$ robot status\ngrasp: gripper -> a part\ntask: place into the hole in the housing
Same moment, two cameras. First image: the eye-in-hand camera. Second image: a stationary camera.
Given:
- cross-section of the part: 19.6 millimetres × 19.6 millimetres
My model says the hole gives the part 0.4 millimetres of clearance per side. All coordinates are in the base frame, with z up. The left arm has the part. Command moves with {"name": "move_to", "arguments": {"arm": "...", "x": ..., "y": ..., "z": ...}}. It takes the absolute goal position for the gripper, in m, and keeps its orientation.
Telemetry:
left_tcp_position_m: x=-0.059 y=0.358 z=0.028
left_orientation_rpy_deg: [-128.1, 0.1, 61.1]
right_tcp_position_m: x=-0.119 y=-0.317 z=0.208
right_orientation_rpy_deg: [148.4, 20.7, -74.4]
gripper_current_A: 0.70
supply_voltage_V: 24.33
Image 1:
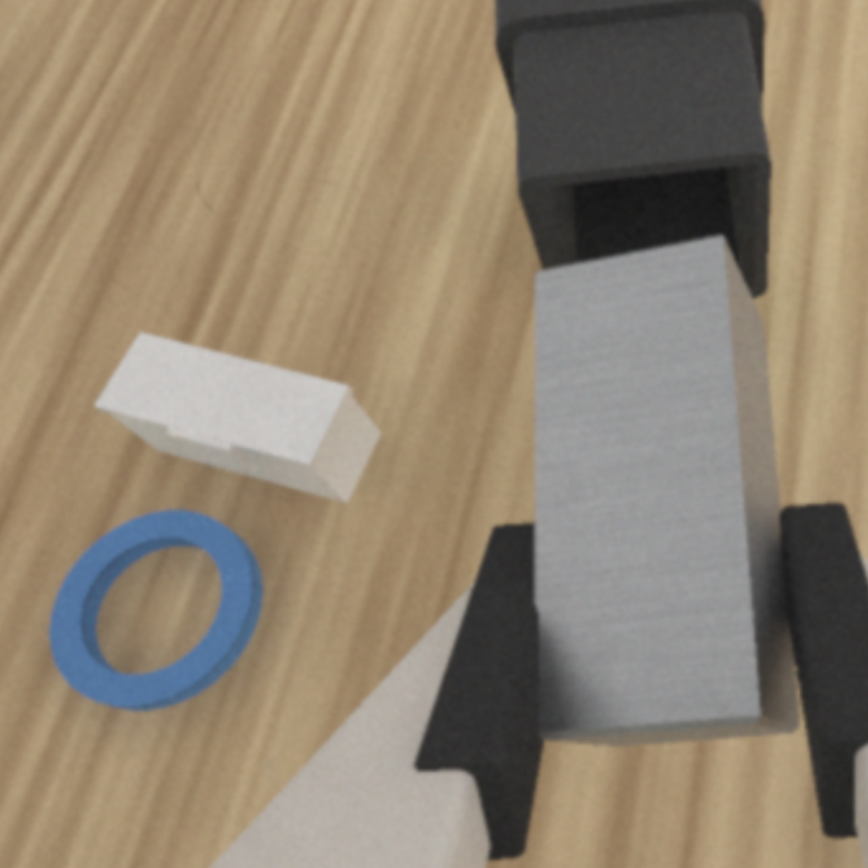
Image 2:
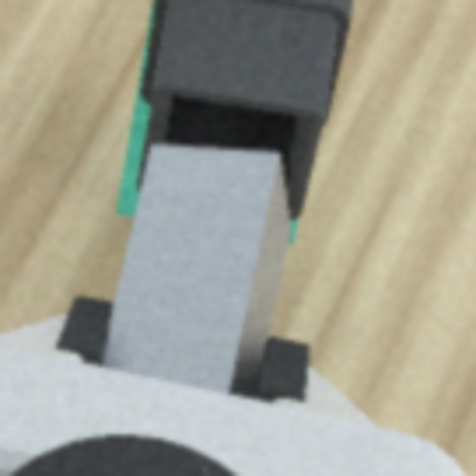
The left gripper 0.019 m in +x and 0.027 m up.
{"name": "move_to", "arguments": {"arm": "left", "x": -0.040, "y": 0.358, "z": 0.055}}
